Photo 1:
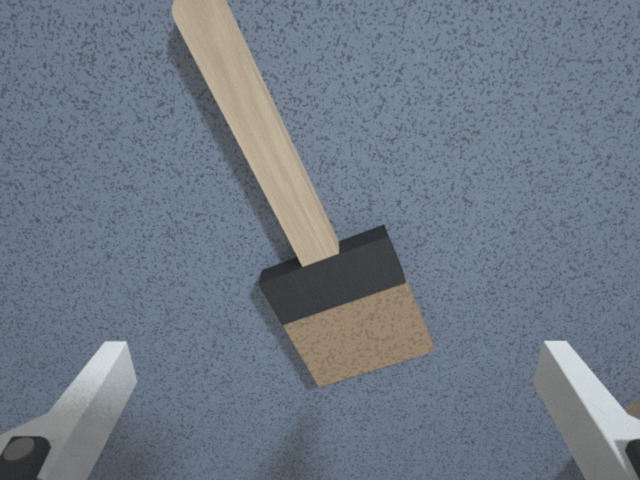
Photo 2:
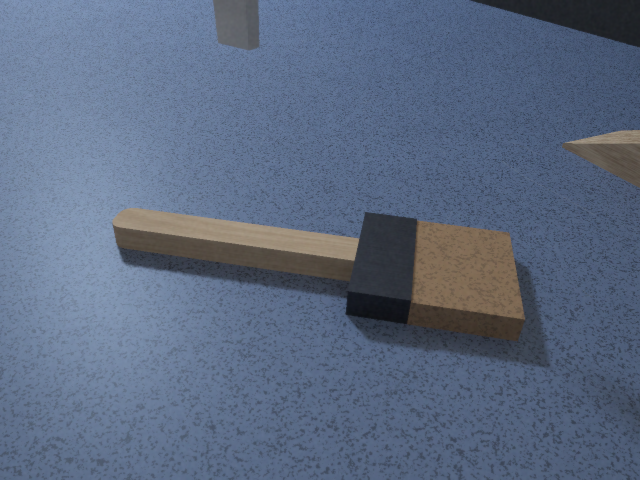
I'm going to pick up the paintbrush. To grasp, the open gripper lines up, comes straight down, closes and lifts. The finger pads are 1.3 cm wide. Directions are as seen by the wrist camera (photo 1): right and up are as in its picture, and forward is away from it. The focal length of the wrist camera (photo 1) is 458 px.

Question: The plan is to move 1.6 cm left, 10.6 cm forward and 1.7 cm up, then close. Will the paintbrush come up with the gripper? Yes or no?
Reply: No

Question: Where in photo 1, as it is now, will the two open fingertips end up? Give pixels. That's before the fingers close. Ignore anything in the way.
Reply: (189, 267) and (396, 266)

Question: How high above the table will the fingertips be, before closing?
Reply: 0.7 cm

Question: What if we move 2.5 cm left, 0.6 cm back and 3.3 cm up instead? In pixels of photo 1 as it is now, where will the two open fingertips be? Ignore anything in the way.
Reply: (14, 228) and (440, 225)

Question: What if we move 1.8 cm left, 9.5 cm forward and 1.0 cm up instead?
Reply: (177, 284) and (395, 283)

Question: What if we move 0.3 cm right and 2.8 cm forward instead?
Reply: (181, 337) and (504, 337)

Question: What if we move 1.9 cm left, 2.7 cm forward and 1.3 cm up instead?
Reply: (105, 296) and (430, 295)

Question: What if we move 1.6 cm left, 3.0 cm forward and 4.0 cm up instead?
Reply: (119, 207) and (438, 204)

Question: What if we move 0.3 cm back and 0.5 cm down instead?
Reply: (127, 385) and (543, 386)

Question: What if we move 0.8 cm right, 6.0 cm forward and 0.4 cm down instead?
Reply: (219, 331) and (482, 331)
